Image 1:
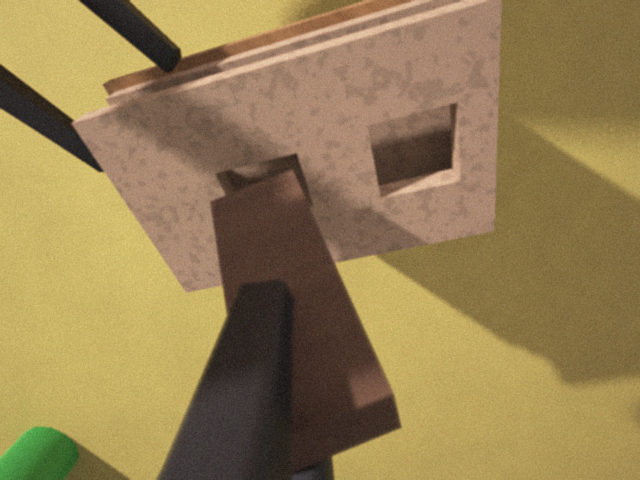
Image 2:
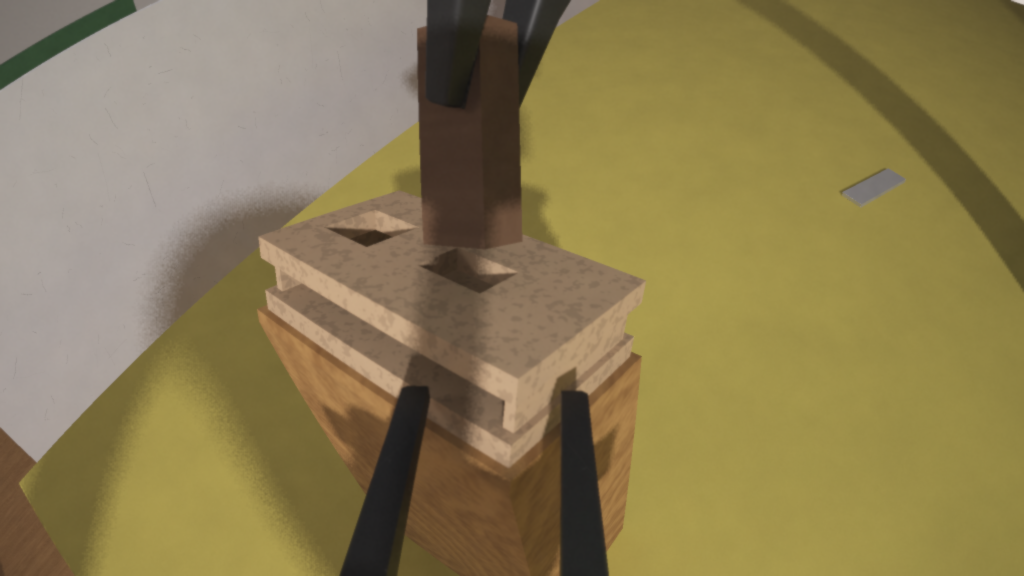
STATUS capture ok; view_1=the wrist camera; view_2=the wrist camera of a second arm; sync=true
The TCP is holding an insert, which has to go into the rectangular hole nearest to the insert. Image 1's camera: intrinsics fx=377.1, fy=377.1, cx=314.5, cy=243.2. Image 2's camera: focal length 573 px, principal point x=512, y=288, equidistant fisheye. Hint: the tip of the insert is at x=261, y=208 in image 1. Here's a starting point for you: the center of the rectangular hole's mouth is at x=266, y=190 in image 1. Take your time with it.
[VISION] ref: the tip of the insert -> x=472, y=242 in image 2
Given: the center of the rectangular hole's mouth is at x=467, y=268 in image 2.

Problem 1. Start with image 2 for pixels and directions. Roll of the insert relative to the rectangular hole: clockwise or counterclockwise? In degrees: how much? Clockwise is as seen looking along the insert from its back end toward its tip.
0°
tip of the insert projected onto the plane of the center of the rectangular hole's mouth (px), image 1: x=264, y=193
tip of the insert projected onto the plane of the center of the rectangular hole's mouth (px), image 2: x=471, y=268
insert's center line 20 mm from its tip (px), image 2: x=470, y=165
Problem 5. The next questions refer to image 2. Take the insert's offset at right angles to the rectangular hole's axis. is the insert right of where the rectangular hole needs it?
yes
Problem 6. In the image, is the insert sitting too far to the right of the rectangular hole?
Yes
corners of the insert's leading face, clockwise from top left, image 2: x=423, y=244, x=461, y=237, x=522, y=241, x=485, y=249
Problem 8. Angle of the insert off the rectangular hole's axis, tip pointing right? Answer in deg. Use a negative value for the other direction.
5
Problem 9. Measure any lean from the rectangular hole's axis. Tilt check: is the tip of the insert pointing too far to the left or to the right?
right
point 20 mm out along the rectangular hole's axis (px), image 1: x=256, y=235
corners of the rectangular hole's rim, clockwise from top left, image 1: x=215, y=173, x=296, y=152, x=313, y=206, x=238, y=223
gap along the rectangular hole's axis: 0.7 cm
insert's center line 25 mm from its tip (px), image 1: x=284, y=281
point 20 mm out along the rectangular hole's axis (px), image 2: x=471, y=197
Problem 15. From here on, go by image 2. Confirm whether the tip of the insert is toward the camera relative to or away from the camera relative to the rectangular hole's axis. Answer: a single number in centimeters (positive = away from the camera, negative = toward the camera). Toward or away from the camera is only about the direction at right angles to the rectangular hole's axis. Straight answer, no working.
0.0
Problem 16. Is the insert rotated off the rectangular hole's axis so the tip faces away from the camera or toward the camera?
toward
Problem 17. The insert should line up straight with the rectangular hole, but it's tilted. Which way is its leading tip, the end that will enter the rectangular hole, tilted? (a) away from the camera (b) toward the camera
b
